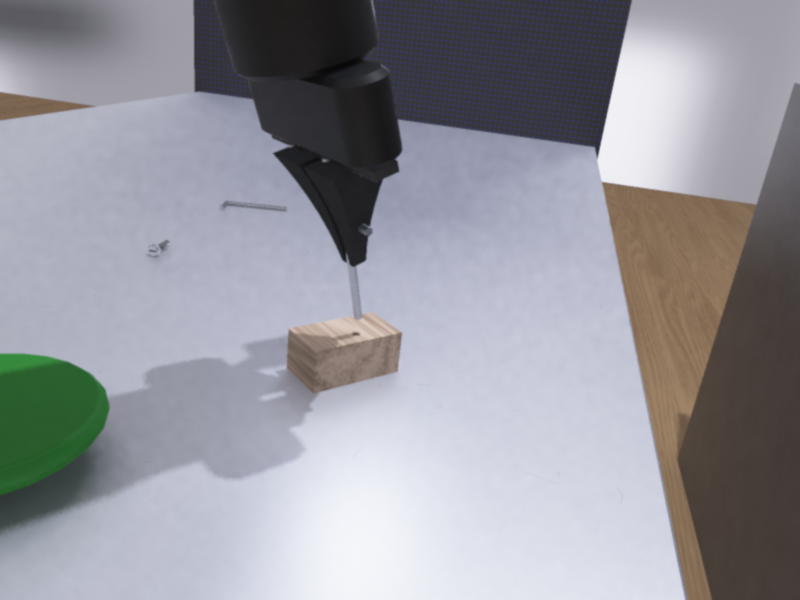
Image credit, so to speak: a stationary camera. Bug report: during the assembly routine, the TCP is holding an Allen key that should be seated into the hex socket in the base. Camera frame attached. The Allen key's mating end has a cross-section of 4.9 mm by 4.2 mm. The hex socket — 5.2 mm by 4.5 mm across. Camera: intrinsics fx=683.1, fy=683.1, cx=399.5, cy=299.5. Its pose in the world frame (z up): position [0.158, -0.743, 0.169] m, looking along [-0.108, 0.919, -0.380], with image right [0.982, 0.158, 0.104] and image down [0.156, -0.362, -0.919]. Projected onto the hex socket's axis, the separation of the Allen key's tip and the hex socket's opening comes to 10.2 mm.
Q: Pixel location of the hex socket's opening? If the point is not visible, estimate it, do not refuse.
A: (355, 333)
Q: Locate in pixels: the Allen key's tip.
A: (358, 318)
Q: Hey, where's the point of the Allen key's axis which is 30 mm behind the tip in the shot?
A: (352, 273)
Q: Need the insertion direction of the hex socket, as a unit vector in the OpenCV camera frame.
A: [-0.10, 0.92, 0.38]
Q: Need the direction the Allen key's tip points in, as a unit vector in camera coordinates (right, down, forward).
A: [0.07, 0.85, 0.52]
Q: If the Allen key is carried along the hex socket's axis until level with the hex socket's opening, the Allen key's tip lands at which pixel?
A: (356, 333)
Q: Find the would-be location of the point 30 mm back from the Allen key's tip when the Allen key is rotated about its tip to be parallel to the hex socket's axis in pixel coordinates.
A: (362, 269)
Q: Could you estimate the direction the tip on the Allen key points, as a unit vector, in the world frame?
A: [0.15, 0.18, -0.97]
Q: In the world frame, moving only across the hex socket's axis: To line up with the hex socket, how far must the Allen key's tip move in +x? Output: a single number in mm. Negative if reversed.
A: -1
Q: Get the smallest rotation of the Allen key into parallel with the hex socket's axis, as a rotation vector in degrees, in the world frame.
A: [-11, 9, 0]
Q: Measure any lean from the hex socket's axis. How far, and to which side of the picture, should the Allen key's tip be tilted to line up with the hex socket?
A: 10° to the left
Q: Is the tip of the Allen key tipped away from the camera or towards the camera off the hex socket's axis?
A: Away
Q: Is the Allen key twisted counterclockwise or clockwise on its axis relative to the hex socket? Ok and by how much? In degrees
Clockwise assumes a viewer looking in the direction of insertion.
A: Unclear from this view: probably between 10° clockwise and 46° counterclockwise. A closer look or another angle would help.
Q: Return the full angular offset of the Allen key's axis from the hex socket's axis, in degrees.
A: 14°
